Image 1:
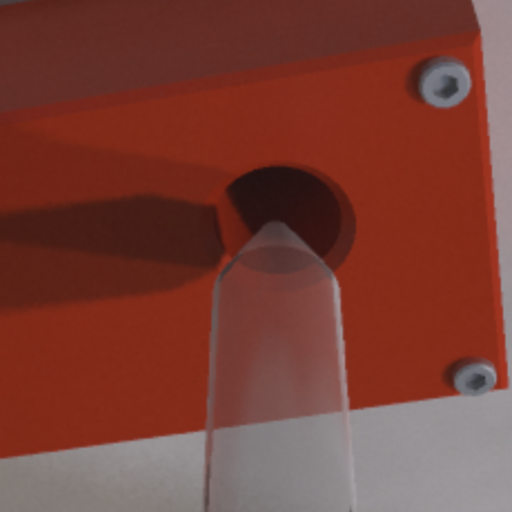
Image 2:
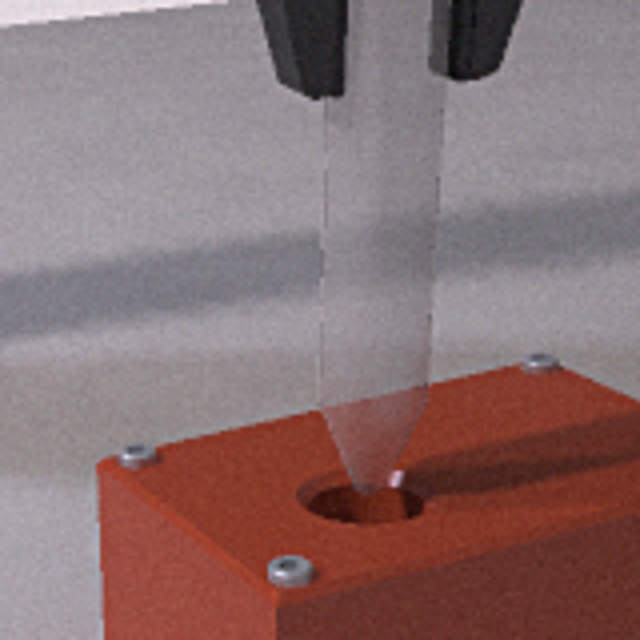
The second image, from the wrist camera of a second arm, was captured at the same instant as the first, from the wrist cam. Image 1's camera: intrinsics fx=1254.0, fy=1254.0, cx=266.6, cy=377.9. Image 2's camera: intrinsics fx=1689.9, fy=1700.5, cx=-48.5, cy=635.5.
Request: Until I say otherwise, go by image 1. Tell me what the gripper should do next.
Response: It's lined up and straight, so slide it straight in.
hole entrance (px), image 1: x=277, y=229
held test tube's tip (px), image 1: x=275, y=233
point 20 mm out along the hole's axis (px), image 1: x=279, y=313
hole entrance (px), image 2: x=366, y=495
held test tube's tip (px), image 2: x=368, y=488
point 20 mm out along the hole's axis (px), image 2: x=371, y=380
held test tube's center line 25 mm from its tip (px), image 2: x=374, y=343
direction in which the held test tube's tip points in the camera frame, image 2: [0.08, 0.88, 0.48]
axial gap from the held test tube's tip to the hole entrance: 1.1 mm
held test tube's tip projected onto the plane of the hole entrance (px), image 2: x=368, y=494
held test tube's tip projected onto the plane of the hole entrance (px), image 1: x=275, y=229

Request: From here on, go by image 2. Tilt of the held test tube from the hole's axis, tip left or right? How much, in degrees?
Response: 0 deg
